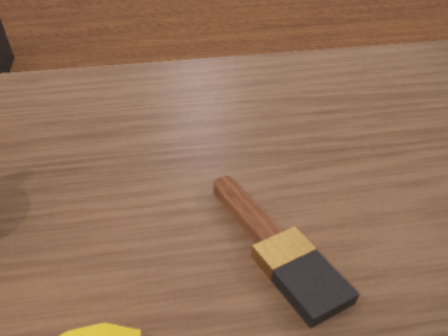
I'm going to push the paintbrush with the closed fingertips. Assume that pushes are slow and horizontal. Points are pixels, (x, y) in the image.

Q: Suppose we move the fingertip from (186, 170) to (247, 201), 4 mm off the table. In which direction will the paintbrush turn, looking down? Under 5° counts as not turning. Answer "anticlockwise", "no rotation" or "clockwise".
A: clockwise
